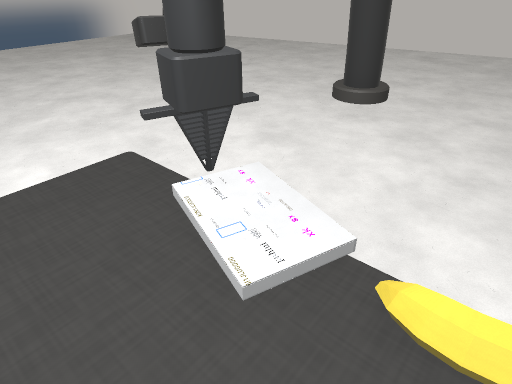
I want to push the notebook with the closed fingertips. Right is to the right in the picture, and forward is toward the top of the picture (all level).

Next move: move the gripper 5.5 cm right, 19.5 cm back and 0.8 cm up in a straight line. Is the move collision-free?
No
